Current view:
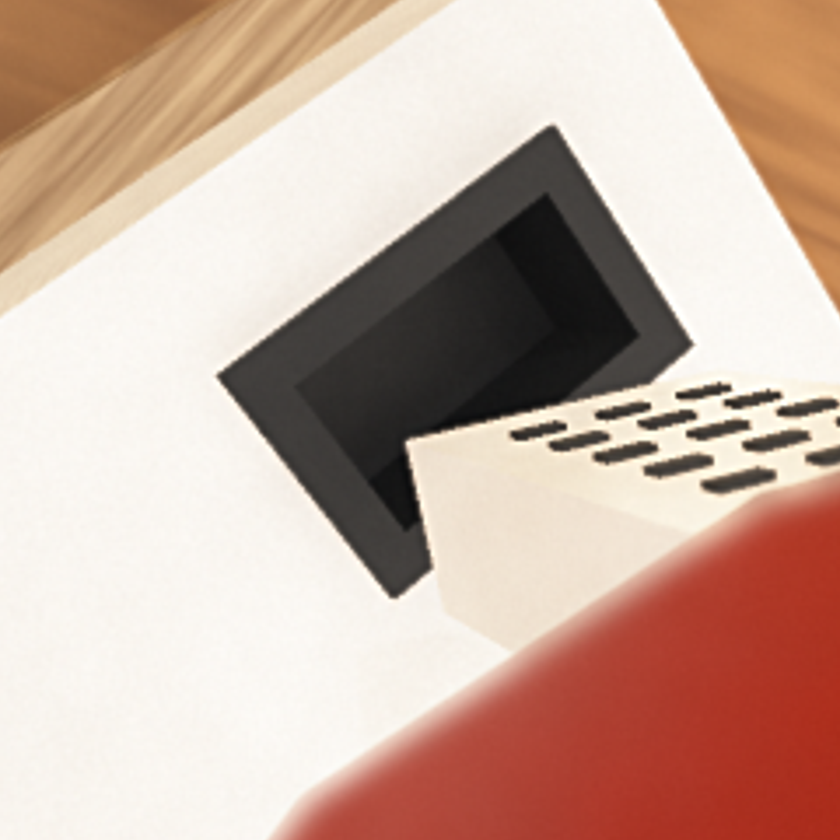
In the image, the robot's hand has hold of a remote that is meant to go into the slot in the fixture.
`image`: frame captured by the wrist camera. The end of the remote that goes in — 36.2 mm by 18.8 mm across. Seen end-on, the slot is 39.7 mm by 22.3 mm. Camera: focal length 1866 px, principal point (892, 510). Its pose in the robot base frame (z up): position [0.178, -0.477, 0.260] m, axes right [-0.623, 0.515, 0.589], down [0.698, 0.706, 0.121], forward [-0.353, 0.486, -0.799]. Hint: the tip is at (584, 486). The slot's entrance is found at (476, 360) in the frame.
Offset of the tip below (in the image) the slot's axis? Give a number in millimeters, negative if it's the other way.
12.2

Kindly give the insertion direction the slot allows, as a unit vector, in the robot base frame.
[0.00, 0.00, -1.00]

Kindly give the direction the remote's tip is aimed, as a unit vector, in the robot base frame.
[-0.09, 0.09, -0.99]

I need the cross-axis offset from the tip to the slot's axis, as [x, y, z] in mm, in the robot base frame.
[-8.7, -8.6, 0.0]

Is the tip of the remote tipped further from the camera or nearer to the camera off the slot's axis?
further

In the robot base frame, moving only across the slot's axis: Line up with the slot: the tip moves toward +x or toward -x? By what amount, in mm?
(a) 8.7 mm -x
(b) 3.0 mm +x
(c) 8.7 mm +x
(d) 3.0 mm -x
a

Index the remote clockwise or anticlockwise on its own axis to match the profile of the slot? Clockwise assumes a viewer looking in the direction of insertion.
anticlockwise

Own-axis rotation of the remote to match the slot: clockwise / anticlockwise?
anticlockwise

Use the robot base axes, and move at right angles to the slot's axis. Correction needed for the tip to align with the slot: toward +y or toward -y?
-y

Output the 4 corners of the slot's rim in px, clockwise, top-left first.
(293, 386), (546, 191), (640, 336), (405, 532)

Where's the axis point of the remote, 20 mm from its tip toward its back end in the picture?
(651, 507)

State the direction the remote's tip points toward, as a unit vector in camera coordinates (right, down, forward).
[-0.48, -0.12, 0.87]

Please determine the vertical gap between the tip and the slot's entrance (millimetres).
30.6 mm

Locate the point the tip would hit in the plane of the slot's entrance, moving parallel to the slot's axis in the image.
(470, 459)

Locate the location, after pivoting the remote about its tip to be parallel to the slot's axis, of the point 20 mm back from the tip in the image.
(674, 508)

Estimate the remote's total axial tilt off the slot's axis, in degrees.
7 degrees
